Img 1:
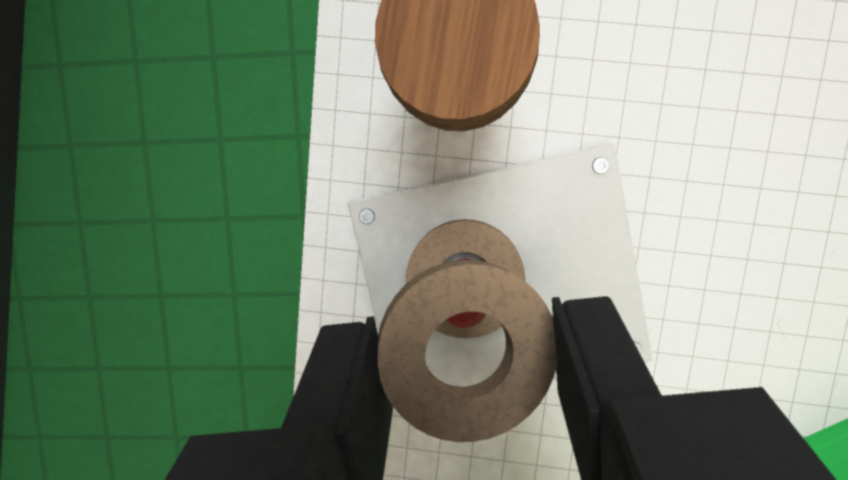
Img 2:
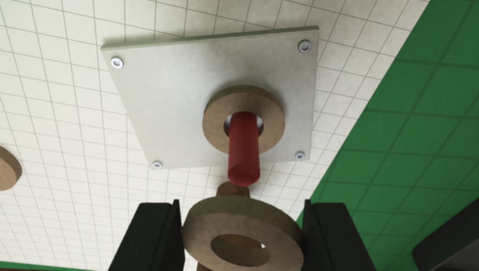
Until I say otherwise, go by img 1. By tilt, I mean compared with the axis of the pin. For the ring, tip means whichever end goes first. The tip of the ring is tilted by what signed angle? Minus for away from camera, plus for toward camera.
-2°
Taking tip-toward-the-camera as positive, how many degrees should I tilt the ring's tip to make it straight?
2 degrees
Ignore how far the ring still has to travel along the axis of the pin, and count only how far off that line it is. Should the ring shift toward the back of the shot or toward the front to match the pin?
Toward the front
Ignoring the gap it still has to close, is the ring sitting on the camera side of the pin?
No
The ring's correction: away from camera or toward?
Toward the camera.
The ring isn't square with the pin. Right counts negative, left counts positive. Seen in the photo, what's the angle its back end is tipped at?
-11°
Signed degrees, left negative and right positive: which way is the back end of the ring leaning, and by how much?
+11°
